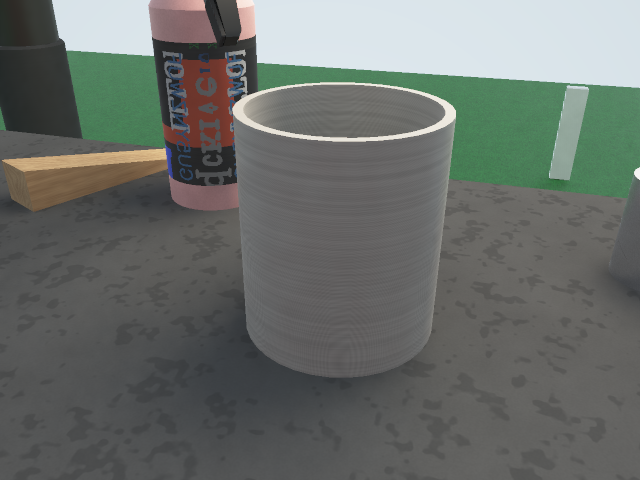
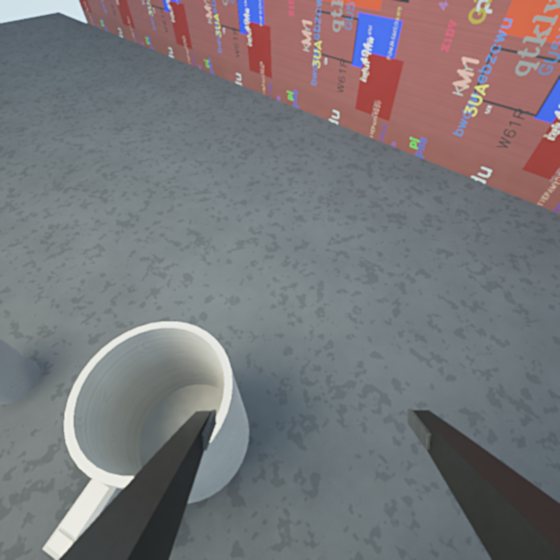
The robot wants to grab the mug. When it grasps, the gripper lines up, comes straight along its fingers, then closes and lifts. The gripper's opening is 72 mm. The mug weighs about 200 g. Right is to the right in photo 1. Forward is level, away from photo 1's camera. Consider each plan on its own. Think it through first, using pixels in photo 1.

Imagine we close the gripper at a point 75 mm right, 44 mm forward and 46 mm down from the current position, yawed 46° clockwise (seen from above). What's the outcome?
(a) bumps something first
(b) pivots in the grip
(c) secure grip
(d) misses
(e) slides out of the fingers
Open fingertips: (263, 142) and (436, 162)
Their height above the table: 62 mm
Way in: clear.
The fingers overlap it by 21 mm from their tips.
Width at the pads: 54 mm
Once gripped, the pads press on it head-on.
Weight: about 200 g
Center of mass: (339, 228)
The pads can hold that.
Answer: c

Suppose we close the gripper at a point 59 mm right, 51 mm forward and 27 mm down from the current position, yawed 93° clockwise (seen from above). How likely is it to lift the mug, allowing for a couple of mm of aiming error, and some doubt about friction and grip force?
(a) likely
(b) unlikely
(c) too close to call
Open fingertips: (274, 80) and (349, 122)
Their height above the table: 81 mm
Way in: clear.
The fingers overlap it by 9 mm from their tips.
Width at the pads: 5 mm
Once gripped, the pads press on it head-on.
Weight: about 200 g
Center of mass: (339, 228)
The pads can hold that.
Answer: a

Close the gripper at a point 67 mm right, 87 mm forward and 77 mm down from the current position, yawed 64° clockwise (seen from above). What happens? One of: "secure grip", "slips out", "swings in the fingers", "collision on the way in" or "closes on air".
Open fingertips: (268, 168) and (389, 201)
Their height above the table: 31 mm
Way in: clear.
The fingers overlap it by 4 mm from their tips.
They meet a corner or a slope.
That's too steep for friction to hold.
Answer: slips out
